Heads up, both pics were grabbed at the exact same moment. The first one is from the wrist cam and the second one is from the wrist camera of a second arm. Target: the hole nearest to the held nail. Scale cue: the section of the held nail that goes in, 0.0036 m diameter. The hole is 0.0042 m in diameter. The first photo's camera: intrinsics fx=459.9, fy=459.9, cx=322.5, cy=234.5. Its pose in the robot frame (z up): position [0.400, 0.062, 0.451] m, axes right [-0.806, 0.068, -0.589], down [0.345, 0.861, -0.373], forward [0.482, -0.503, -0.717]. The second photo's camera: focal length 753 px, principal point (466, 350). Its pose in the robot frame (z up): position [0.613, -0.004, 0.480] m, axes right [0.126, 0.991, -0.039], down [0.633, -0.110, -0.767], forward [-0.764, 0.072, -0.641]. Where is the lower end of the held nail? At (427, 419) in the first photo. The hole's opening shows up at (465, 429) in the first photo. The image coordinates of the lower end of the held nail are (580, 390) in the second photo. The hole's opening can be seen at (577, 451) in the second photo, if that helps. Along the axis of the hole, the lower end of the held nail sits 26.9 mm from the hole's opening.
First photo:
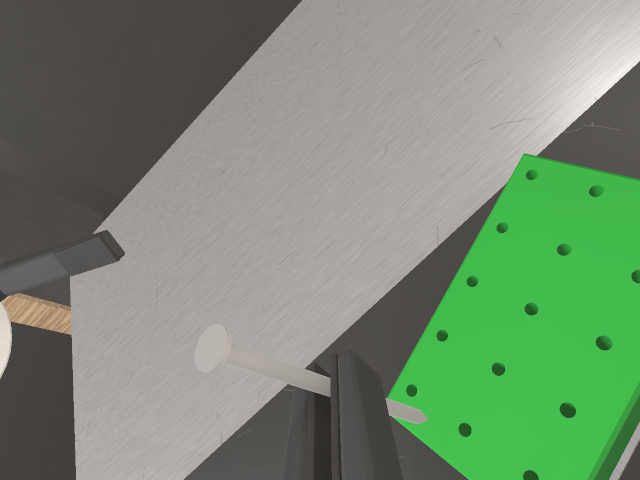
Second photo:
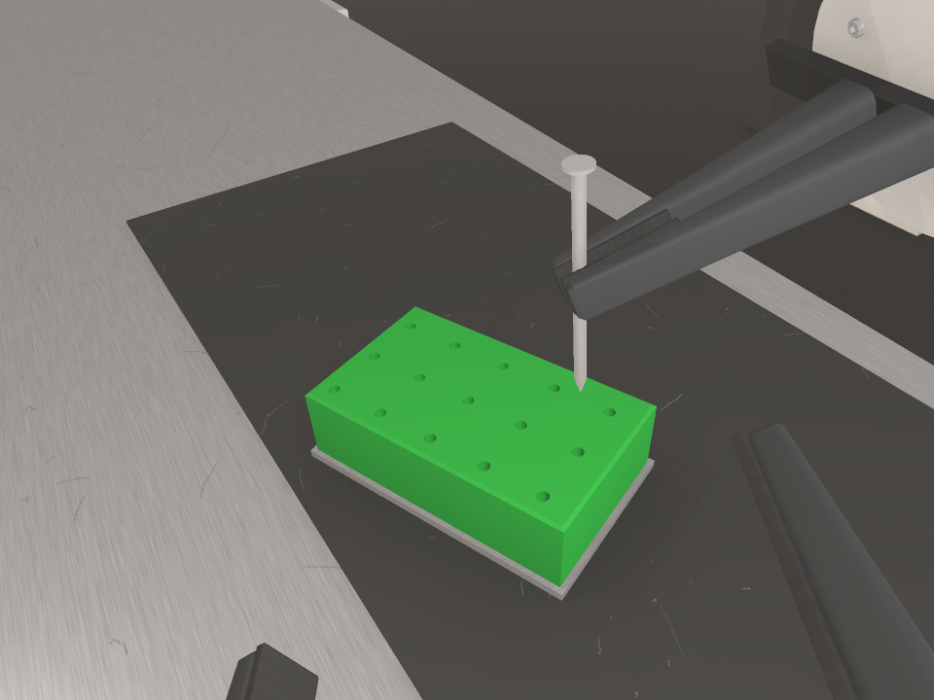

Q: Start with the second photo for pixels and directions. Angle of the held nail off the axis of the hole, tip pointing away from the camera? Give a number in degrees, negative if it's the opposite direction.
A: 3

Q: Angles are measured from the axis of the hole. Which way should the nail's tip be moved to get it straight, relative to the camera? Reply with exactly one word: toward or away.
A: toward

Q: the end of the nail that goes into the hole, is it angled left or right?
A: right

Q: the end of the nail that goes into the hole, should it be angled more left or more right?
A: left
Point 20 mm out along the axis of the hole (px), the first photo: (438, 424)
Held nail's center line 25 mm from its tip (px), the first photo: (377, 403)
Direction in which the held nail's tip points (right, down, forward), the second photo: [0.11, 0.73, 0.67]
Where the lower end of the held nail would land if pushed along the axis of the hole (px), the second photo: (575, 452)
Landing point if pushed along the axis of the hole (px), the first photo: (463, 427)
